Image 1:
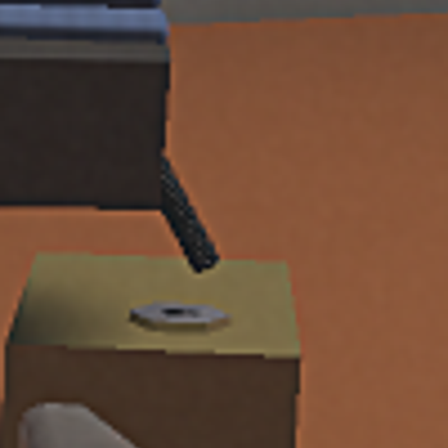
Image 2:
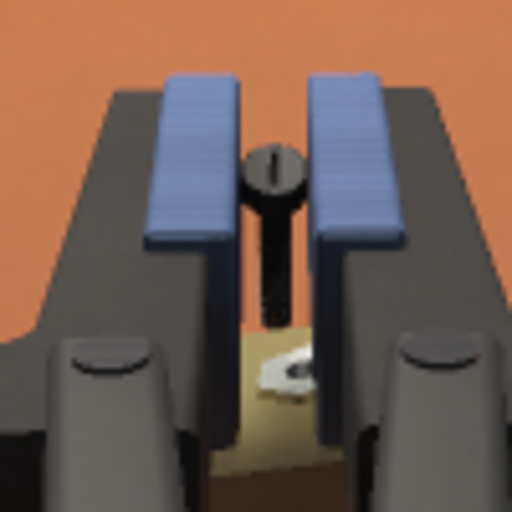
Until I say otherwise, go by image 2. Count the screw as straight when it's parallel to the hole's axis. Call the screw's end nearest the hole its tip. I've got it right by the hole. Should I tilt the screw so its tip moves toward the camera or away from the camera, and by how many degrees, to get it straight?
Tip toward the camera, 31°
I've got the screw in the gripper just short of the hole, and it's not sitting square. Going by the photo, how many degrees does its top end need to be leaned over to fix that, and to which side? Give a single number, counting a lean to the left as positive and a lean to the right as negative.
6°
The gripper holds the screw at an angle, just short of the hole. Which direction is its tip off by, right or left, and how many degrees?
Left, 6 degrees
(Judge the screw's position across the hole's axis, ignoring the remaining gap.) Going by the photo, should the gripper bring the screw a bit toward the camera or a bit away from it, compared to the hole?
A bit toward the camera, 2.6 mm.
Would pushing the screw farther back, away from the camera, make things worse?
Yes
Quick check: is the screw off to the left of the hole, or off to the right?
It's off to the left.
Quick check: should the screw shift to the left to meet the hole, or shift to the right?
It should shift to the right.
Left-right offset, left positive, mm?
1.6 mm
